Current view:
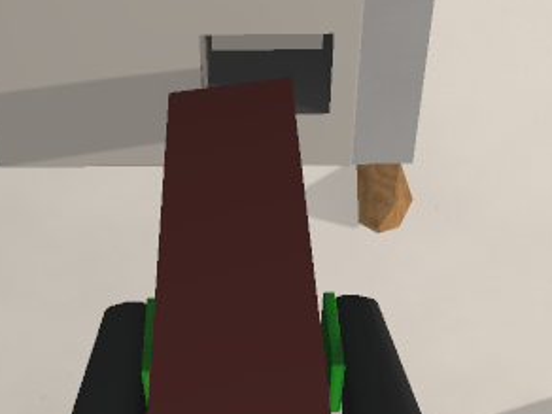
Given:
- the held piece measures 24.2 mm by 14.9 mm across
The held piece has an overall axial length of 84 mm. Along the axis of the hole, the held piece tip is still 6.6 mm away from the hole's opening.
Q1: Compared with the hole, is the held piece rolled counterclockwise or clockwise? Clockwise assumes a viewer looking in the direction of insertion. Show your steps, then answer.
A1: Across its tip, its midline runs from [179, 121] to [290, 107]
Matched to the hole, that would run from [178, 116] to [291, 113]
So it's rolled about 6° counterclockwise
Final answer: Counterclockwise
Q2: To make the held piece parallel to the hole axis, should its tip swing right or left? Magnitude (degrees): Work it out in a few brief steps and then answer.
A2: Tip at [234, 114]
50 mm back along its center line: [240, 291]
If it were straight, that would be at [223, 266]
The difference has a component of 16.8 px right
At about 6.29 px/mm, that's 16.8 / 6.29 = 2.7 mm
Its back end leans asin(2.7 / 50) = 3° that way, so its tip points left
Final answer: 3° right
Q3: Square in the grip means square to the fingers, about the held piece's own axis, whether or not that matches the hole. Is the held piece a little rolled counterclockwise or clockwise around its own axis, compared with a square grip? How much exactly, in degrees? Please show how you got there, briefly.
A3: Across its tip, its midline runs from [179, 121] to [290, 107]
Square in the fingers, that would run from [178, 116] to [291, 113]
So it's rolled about 6° counterclockwise
Final answer: 6° counterclockwise
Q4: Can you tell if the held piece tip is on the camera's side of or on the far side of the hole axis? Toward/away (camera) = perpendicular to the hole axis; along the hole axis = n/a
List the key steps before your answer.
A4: Tip at [234, 114], hole at [266, 75]
Gap along the axis ≈ 6.6 mm
Pushed straight in, it lands at [235, 99]
Its miss has a component of 25.6 px away from the camera
Scale that way ≈ 4.52 px/mm
Offset = 25.6 / 4.52 = 5.7 mm
Final answer: Far side
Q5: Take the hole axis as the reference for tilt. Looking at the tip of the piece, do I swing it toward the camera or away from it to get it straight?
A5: Away
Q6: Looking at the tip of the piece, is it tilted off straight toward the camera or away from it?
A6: Toward
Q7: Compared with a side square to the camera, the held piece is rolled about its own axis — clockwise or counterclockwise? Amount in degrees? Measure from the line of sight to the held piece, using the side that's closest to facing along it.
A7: 6° counterclockwise
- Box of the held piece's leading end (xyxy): [173, 78, 293, 148]
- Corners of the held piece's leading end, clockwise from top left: [173, 93], [287, 78], [293, 135], [185, 148]
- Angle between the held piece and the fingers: 0°
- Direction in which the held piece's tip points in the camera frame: [-0.02, -0.73, 0.68]
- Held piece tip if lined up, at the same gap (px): [266, 90]
